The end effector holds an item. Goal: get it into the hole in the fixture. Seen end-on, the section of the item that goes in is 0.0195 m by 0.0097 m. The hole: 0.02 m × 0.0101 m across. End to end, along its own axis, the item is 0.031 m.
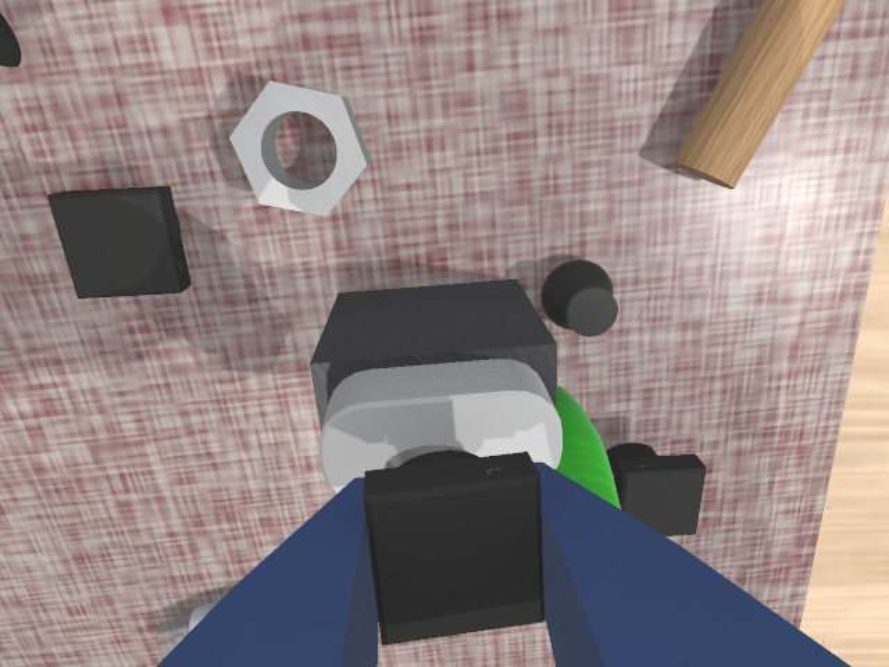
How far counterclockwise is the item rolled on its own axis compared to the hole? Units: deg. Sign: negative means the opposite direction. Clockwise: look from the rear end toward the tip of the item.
0
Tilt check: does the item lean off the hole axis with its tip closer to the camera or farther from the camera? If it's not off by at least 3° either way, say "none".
farther
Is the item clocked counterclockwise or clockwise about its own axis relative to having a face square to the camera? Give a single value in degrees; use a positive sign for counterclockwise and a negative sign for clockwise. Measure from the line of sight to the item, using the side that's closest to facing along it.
-6
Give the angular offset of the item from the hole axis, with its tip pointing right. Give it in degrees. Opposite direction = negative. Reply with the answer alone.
-3
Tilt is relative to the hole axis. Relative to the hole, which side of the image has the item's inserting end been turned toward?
Left
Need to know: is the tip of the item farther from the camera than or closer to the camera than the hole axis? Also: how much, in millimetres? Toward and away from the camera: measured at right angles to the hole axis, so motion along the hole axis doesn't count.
closer, 3 mm
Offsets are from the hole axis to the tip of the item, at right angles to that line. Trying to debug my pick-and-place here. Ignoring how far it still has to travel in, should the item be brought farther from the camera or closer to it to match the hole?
Farther
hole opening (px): [429, 466]
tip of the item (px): [440, 472]
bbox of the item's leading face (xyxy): [394, 450, 485, 493]
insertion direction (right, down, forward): [-0.05, -0.37, 0.93]
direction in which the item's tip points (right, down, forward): [-0.11, -0.24, 0.96]
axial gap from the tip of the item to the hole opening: 6 mm
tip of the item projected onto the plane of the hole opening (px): [438, 455]
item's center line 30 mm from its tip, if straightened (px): [448, 583]
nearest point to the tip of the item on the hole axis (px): [430, 483]
